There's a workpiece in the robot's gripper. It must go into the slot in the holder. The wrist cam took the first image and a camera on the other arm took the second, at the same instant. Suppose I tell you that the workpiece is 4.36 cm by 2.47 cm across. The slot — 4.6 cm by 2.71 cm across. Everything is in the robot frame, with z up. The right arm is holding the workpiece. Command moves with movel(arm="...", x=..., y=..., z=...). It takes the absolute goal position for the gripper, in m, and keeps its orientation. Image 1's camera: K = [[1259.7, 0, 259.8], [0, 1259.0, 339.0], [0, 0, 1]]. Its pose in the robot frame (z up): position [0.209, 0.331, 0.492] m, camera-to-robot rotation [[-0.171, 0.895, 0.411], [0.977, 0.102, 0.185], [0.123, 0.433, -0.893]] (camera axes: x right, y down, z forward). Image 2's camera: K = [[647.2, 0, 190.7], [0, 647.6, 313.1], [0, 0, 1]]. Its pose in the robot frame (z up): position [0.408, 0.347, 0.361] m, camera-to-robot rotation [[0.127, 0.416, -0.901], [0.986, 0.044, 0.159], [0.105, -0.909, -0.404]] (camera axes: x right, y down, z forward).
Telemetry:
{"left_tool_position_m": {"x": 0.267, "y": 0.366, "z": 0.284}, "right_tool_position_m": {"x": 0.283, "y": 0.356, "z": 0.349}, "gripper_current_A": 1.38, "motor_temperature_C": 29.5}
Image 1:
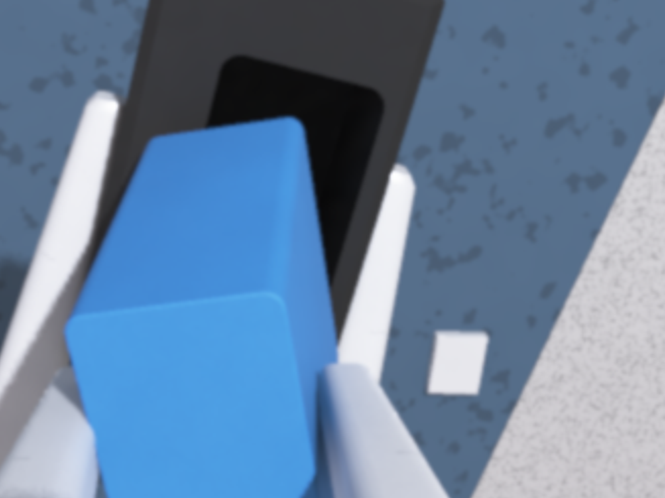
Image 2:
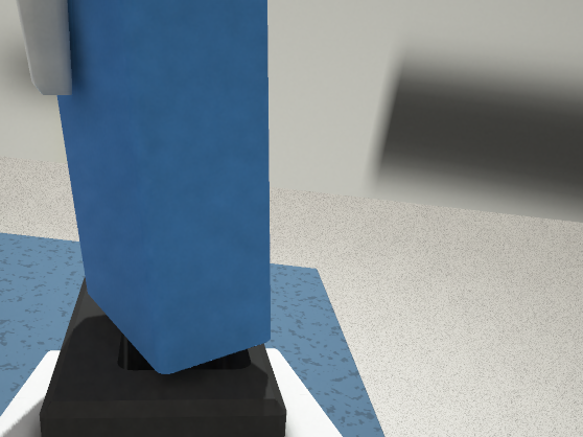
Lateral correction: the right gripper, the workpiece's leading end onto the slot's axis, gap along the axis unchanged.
movel(arm="right", x=0.276, y=0.359, z=0.349)
